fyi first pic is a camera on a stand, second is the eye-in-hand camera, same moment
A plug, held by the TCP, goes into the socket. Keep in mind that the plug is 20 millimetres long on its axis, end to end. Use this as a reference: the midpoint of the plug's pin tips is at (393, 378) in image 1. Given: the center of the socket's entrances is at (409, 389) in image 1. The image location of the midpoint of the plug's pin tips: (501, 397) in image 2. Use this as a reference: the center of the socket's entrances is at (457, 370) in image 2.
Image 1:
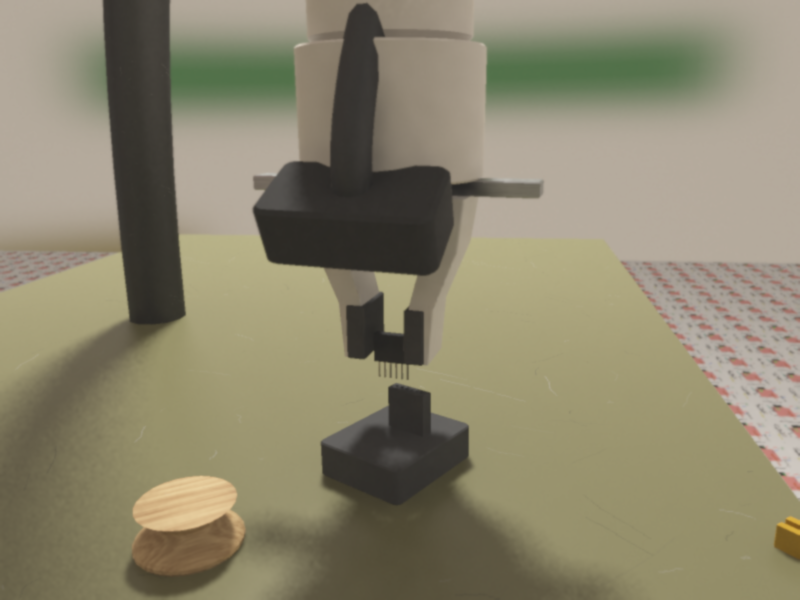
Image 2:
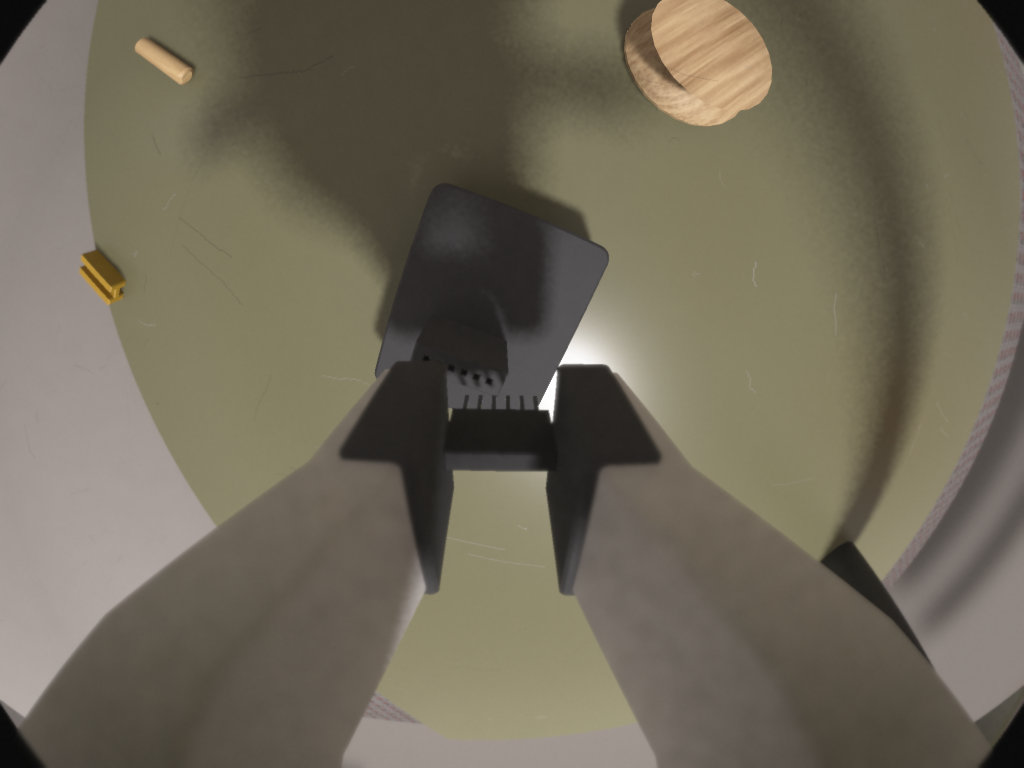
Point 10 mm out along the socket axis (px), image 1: (408, 366)
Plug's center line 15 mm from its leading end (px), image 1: (393, 344)
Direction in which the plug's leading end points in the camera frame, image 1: [0.01, 0.96, 0.27]
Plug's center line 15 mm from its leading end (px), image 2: (500, 442)
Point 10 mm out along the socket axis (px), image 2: (451, 395)
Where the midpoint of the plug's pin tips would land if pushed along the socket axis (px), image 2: (500, 391)
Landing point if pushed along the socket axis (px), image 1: (393, 383)
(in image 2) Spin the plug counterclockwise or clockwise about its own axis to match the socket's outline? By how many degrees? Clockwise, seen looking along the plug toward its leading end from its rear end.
21° clockwise
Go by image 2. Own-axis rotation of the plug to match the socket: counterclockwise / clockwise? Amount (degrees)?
21° clockwise
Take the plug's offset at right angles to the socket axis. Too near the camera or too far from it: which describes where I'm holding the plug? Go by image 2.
Too far from it.
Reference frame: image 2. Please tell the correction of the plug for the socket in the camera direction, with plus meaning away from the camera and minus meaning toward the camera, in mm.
-3.5 mm
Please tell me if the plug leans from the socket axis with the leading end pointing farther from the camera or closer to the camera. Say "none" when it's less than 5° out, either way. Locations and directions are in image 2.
none
